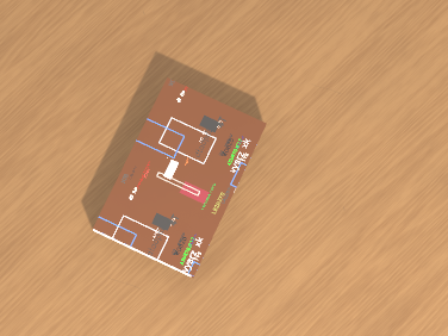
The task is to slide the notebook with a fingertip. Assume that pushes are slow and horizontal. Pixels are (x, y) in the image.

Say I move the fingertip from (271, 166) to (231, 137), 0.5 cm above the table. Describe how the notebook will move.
It slides, and turns counterclockwise by about 15° (seen from above).
